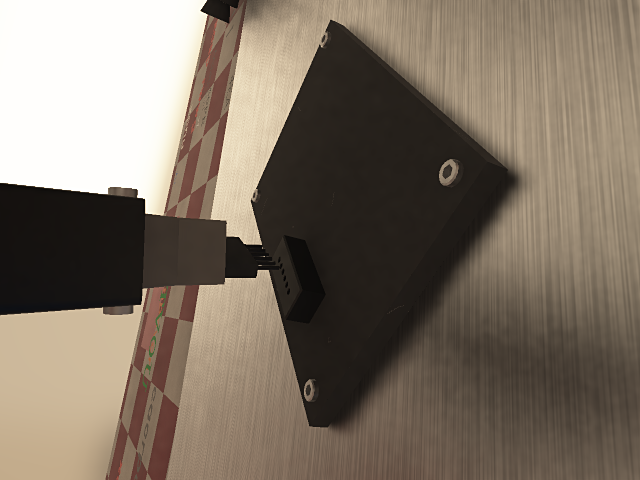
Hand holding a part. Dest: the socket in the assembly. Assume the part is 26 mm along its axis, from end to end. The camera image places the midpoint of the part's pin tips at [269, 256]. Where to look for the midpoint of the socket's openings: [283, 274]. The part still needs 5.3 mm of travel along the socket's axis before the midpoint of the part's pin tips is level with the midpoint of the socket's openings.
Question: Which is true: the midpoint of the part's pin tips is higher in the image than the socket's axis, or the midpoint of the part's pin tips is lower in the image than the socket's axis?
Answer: higher
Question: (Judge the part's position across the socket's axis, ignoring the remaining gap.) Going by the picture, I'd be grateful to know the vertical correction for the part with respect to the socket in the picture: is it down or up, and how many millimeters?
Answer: Down, 4 mm
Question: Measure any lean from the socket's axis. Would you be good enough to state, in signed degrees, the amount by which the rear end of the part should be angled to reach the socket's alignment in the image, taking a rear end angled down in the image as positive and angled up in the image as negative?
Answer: -11°
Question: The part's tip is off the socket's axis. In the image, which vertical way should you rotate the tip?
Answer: Down
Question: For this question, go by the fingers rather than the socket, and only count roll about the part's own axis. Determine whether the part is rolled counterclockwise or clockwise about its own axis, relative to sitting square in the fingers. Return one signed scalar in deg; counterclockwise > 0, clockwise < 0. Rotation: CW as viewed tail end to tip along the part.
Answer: -23
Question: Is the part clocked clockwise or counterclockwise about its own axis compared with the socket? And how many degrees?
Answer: counterclockwise, 14 deg
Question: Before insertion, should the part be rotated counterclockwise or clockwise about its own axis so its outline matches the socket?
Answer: clockwise
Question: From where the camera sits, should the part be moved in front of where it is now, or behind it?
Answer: behind
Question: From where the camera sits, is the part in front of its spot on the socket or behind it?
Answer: in front
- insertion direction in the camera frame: [0.87, 0.22, 0.44]
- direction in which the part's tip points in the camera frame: [0.89, 0.04, 0.45]
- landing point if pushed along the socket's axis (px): [289, 261]
